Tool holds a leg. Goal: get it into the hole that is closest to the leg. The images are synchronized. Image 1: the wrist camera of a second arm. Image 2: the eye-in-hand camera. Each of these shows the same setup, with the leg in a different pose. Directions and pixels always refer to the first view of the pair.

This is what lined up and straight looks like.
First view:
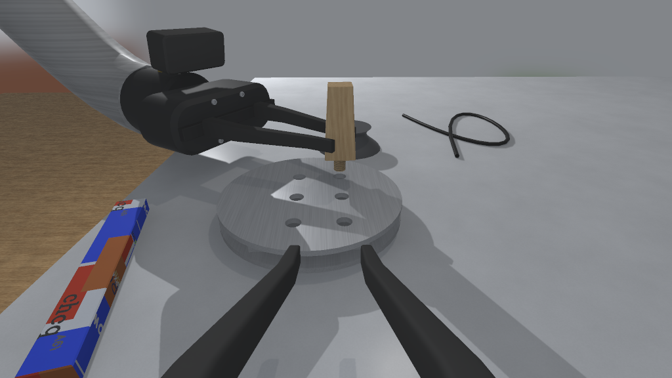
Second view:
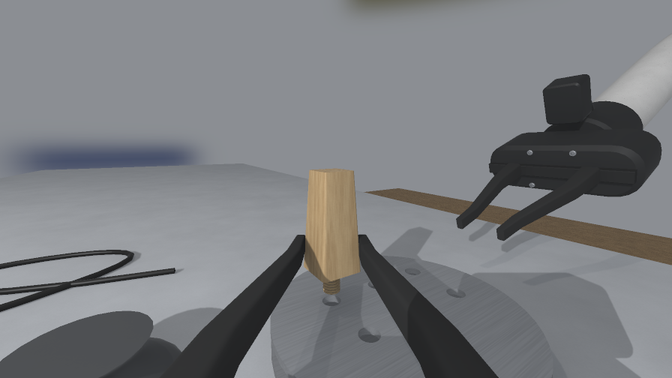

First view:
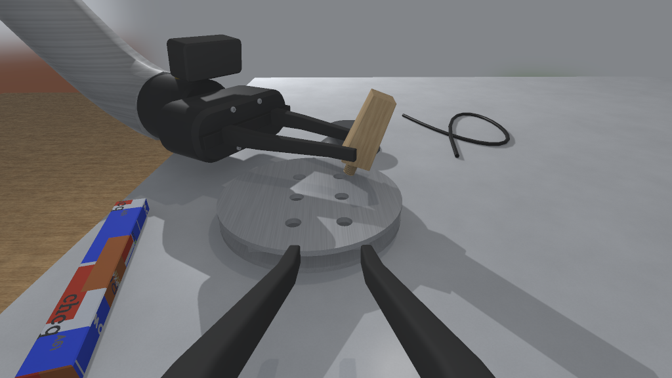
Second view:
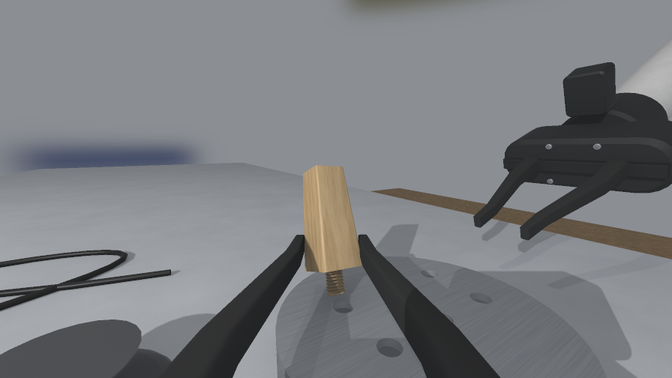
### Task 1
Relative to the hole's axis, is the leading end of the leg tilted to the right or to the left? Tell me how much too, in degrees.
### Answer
Left, 21°
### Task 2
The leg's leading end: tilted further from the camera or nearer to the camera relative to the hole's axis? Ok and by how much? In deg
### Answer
Further, 4°
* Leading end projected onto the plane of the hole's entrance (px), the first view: [348, 176]

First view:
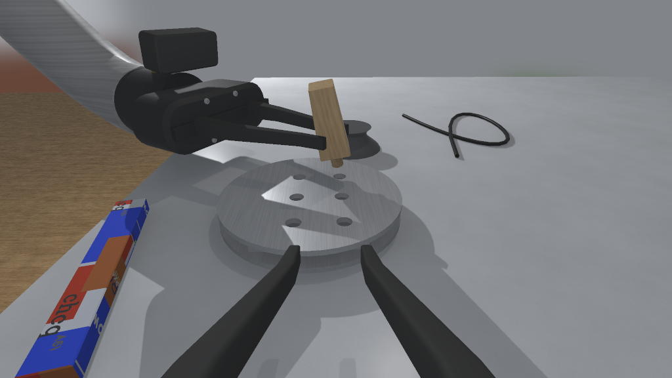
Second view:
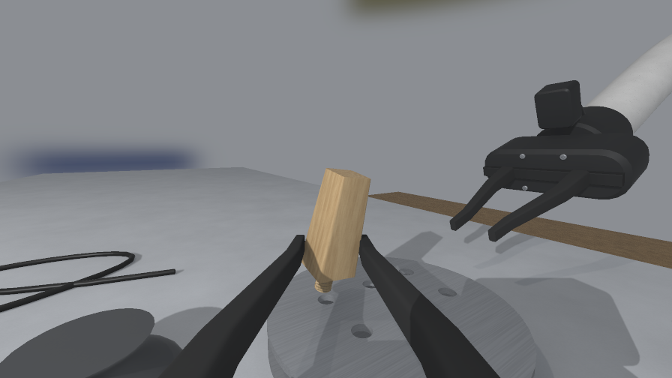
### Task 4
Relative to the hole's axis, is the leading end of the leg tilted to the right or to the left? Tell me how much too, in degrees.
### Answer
Right, 10°
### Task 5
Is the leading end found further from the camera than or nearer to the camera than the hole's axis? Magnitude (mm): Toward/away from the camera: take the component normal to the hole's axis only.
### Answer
Further, 3 mm
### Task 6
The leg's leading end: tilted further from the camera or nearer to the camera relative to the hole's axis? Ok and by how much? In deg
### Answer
Further, 8°
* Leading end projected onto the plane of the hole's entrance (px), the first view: [337, 174]
